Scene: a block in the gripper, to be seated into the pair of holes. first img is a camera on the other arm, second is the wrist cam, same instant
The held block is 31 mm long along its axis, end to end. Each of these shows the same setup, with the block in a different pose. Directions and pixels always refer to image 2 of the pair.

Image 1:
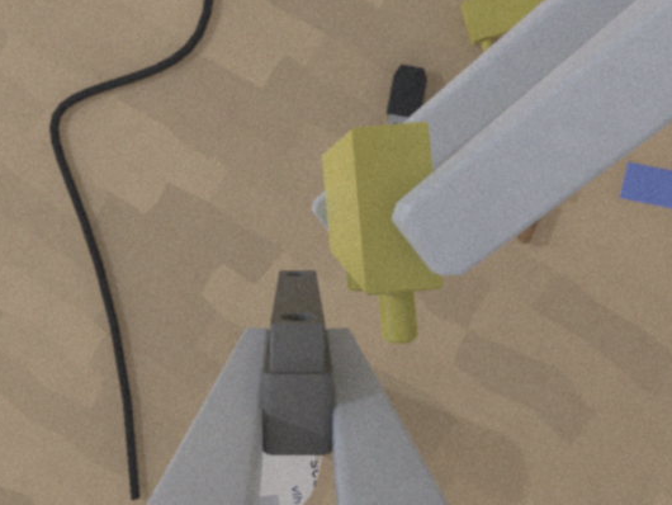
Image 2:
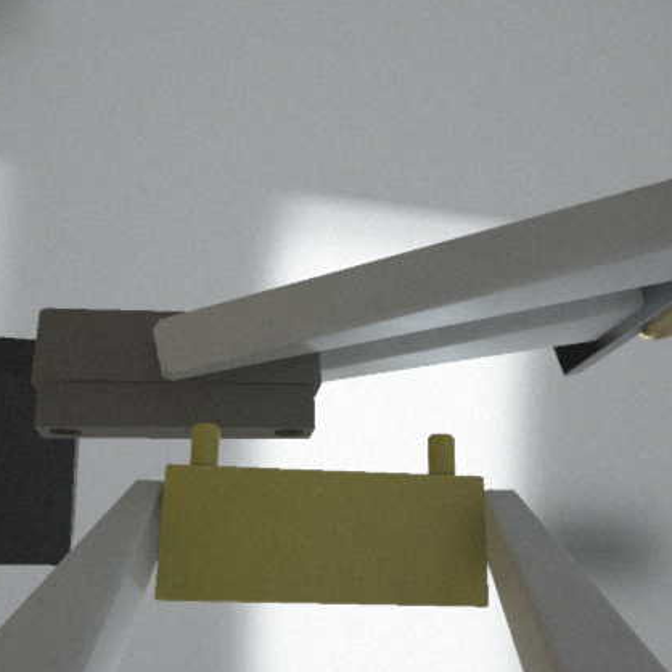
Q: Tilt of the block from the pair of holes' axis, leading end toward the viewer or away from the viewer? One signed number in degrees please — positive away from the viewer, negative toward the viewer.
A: -5
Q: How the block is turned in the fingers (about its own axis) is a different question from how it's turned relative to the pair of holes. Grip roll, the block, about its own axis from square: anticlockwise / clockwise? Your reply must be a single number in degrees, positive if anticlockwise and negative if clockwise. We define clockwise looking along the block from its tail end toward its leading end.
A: -7
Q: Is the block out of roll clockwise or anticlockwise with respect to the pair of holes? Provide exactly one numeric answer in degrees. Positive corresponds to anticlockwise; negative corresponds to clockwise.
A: 2
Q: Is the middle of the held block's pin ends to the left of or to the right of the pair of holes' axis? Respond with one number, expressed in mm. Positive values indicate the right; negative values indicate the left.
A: 28.6
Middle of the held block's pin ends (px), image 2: [325, 429]
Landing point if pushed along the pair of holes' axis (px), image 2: [325, 416]

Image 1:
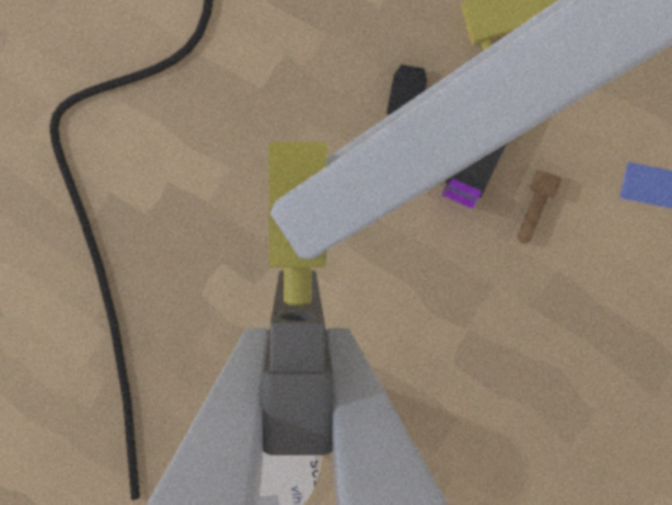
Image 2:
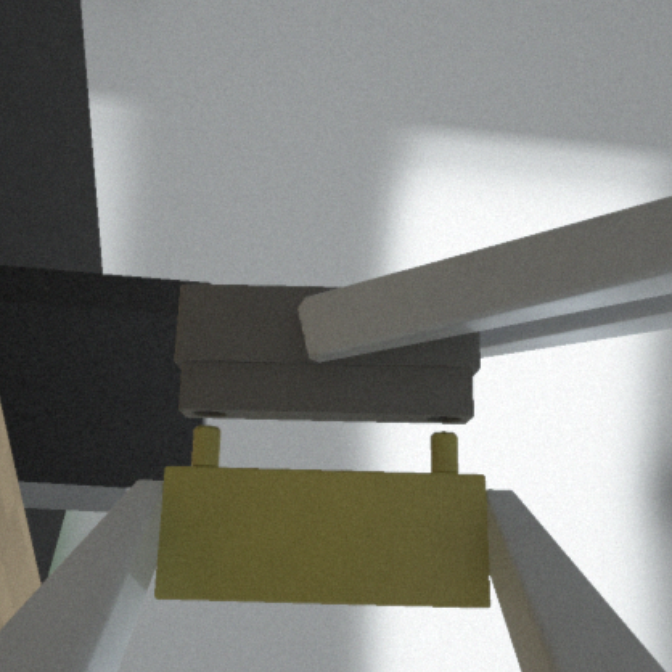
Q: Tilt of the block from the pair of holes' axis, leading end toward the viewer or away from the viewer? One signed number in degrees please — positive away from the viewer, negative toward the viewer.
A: 0
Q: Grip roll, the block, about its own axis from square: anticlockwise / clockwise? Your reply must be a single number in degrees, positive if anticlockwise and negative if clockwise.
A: 0
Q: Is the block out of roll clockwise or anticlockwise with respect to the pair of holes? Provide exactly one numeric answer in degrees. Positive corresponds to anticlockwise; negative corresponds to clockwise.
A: 0
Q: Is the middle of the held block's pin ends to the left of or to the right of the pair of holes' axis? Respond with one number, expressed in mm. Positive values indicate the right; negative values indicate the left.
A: 0.0
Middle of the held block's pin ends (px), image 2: [325, 429]
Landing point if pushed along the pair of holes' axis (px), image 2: [325, 416]

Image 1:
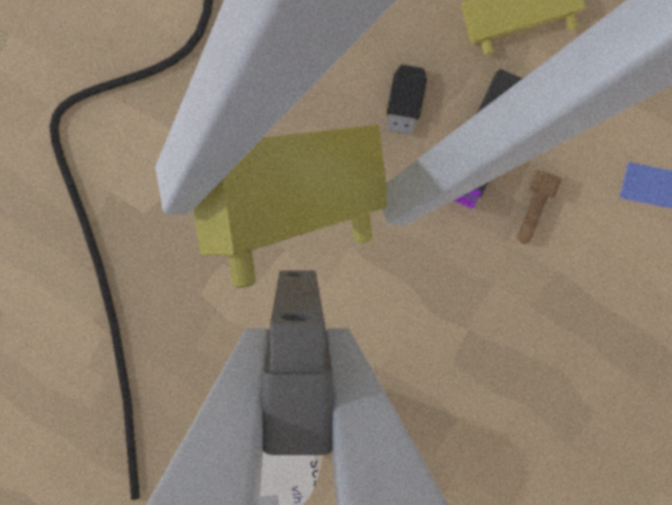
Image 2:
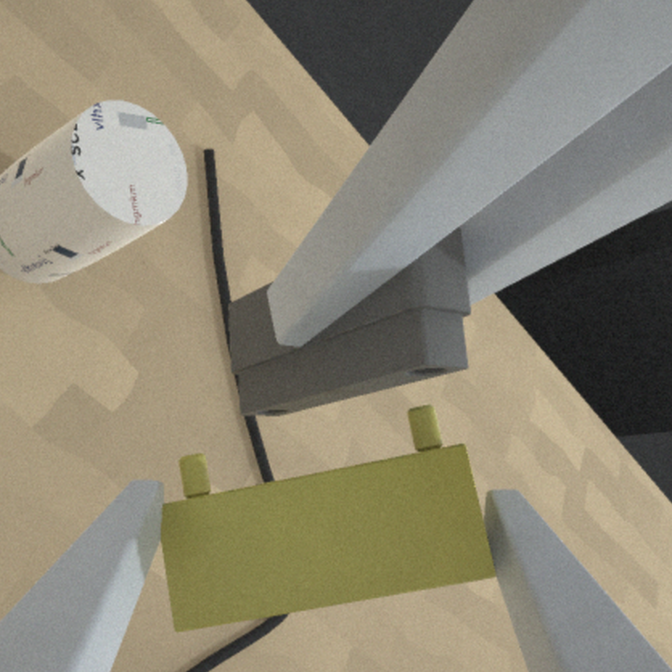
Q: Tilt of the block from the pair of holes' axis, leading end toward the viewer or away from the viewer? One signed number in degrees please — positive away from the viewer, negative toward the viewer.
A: -3
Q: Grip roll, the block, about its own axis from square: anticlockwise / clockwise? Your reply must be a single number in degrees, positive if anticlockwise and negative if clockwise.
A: 11
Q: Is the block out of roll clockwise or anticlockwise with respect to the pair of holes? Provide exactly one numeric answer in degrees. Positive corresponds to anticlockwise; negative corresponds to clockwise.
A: -41
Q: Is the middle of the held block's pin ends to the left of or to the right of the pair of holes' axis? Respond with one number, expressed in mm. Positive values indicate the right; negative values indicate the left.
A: -7.4
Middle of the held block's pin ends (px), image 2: [302, 431]
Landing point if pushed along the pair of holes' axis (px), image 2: [300, 400]
